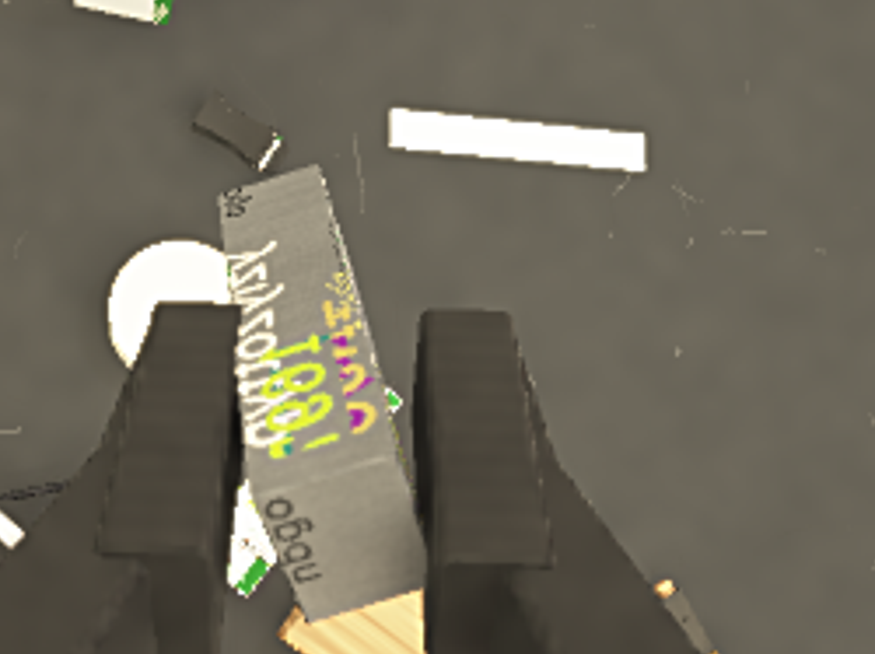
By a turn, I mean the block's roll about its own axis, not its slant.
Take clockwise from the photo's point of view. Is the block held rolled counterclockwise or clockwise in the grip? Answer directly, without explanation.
counterclockwise
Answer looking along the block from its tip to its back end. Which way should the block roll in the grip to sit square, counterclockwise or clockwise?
counterclockwise
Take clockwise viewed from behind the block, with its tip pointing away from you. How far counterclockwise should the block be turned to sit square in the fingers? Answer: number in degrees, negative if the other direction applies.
-18
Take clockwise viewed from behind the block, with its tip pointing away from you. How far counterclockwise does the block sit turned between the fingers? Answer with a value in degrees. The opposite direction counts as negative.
+18
